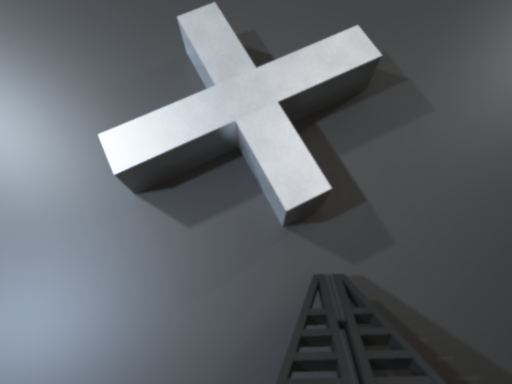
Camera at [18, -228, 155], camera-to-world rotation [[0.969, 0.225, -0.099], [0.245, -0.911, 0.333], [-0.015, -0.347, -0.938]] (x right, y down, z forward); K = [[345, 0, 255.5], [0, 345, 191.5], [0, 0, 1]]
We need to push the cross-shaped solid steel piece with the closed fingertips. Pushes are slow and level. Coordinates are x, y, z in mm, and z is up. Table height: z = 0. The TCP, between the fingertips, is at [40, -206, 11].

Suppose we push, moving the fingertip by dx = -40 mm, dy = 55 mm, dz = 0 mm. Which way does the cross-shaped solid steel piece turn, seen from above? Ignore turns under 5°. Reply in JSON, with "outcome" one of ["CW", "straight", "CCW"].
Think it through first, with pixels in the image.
The push goes from [328, 279] to [264, 141].
In the image, it goes mostly up.
The center of mass is at [247, 108].
The push's line passes through the center of mass.
Pushing up, through the center of mass, slides it with almost no turn.
Answer: {"outcome": "straight"}
